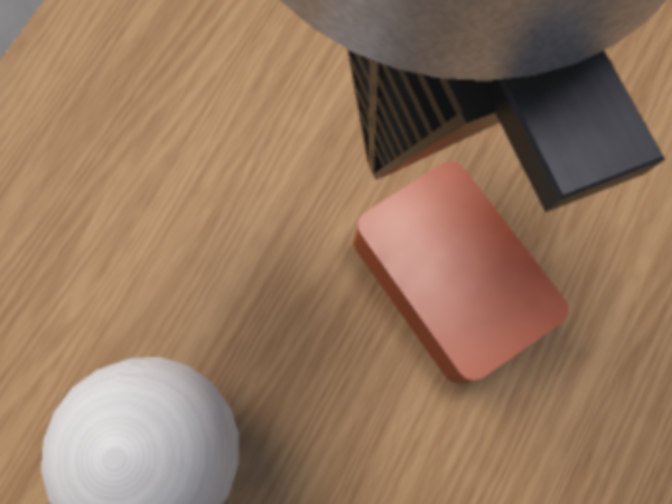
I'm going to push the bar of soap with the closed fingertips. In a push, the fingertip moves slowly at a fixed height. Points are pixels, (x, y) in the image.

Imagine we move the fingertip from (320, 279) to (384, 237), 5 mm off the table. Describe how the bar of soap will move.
It slides, and turns clockwise by about 15° (seen from above).
